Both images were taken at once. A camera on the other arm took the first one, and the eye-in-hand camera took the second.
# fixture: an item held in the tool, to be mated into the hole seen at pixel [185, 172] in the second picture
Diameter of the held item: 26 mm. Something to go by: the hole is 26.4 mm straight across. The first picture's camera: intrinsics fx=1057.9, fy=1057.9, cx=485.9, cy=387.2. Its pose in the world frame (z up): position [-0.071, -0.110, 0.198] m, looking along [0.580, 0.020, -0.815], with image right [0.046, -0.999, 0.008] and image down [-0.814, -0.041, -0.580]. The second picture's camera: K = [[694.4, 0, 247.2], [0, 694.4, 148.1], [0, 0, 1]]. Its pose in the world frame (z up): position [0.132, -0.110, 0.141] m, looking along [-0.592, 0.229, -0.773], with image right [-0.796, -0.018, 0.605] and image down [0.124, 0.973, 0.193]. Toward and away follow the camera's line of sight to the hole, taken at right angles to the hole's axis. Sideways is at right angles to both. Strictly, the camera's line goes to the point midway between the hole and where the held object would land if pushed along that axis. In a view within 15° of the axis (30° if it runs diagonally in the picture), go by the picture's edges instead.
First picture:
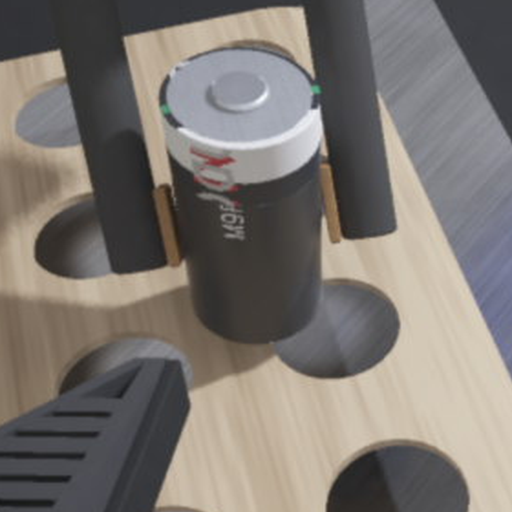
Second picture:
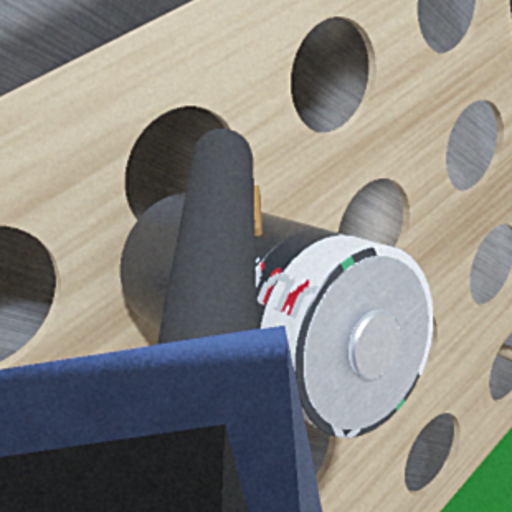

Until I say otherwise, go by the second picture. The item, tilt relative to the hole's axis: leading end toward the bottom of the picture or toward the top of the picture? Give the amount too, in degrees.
down, 4.5°
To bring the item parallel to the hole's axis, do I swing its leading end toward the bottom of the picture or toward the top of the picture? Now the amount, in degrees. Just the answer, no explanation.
up, 4.5°
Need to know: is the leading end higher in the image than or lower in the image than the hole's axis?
lower
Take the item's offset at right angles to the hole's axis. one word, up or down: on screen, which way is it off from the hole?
down
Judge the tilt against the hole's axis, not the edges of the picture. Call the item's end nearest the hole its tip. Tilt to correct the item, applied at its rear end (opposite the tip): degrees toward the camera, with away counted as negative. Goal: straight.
-4.4°
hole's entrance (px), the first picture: (335, 326)
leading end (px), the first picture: (257, 295)
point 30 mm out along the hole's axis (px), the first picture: (316, 222)
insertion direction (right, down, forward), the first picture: [-0.01, 0.58, 0.81]
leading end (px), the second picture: (181, 260)
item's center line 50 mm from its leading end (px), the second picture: (371, 342)
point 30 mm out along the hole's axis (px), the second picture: (285, 214)
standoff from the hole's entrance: 4.4 mm
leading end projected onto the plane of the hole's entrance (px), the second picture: (169, 253)
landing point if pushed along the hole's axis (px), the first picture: (261, 309)
